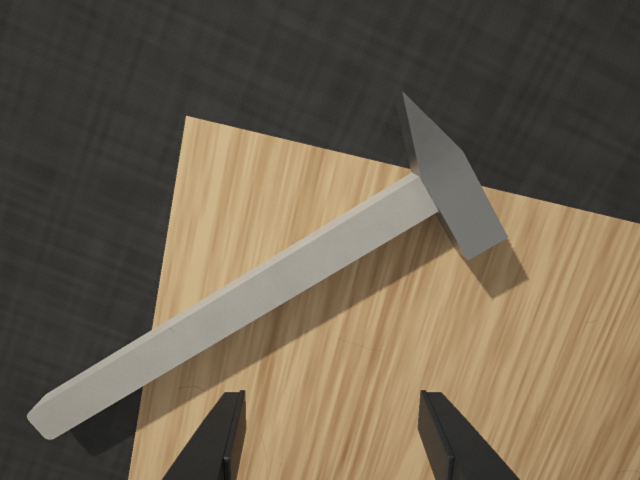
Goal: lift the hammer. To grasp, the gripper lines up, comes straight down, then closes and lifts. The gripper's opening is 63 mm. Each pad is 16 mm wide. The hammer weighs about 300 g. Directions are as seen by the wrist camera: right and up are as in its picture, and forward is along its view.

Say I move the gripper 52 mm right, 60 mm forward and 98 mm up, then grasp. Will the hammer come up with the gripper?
Yes.
